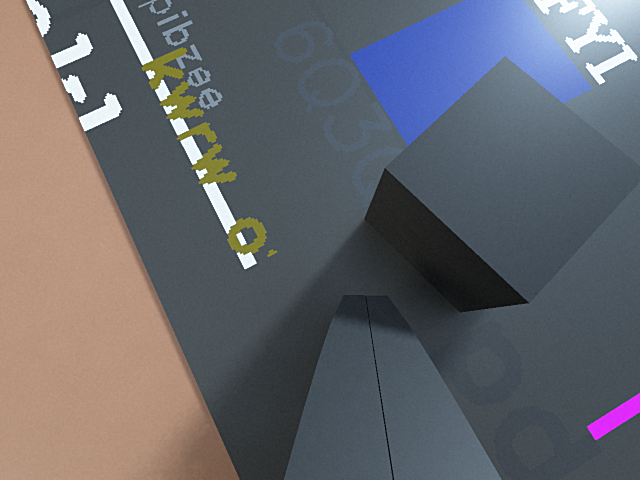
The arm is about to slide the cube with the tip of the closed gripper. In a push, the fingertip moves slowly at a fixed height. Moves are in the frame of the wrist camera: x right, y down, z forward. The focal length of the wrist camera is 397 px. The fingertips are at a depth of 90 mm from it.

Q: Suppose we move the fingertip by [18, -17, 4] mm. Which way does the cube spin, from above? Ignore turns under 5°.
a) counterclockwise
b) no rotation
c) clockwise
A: b
